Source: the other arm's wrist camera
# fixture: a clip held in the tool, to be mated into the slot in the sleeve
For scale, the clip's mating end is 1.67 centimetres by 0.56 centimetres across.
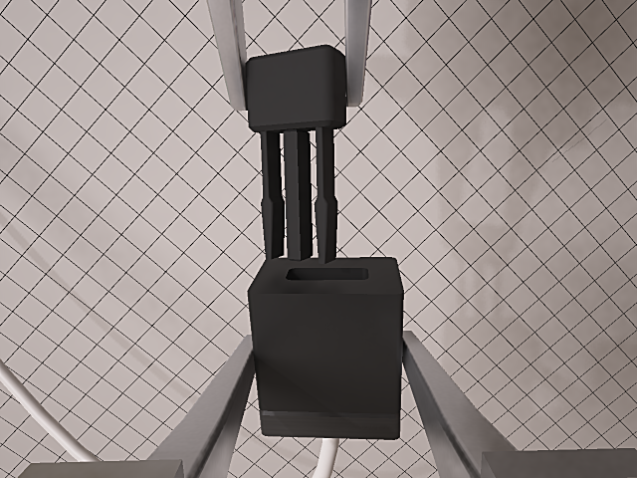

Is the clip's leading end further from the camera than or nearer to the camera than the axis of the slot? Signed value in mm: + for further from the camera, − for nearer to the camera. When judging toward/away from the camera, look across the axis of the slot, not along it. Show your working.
Leading end at (300, 259), slot at (327, 273)
Gap along the axis ≈ 3.4 mm
Pushed straight in, it lands at (301, 273)
Its miss has a component of 1.8 px further from the camera
Scale that way ≈ 1.74 px/mm
Offset = 1.8 / 1.74 = 1.0 mm
Answer: 1.0
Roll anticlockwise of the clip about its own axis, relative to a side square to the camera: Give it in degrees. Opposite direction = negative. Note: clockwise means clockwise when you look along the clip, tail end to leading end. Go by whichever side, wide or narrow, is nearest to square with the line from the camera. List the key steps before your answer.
Across its leading end, its midline runs from (272, 256) to (330, 261)
Square to the camera, that would run from (266, 260) to (334, 258)
So it's rolled about 31° clockwise
Answer: -31
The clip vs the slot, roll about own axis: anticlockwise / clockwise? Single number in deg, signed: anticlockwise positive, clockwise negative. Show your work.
Across its leading end, its midline runs from (272, 256) to (330, 261)
Matched to the slot, that would run from (266, 259) to (334, 258)
So it's rolled about 22° clockwise
Answer: -22
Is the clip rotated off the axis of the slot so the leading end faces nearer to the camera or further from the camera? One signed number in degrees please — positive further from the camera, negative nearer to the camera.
-10
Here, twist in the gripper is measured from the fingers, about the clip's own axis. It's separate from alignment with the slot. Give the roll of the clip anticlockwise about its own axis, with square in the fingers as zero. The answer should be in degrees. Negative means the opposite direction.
-22
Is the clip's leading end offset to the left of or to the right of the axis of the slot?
left
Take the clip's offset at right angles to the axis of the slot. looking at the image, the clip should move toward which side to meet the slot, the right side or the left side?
the right side
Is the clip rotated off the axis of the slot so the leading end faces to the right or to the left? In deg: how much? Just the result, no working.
left, 1°
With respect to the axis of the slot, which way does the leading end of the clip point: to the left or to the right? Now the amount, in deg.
left, 1°
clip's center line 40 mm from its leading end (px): (294, 68)
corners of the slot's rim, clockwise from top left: (289, 268), (368, 267), (368, 280), (284, 280)
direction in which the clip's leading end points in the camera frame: [0.02, 0.99, 0.15]
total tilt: 10°
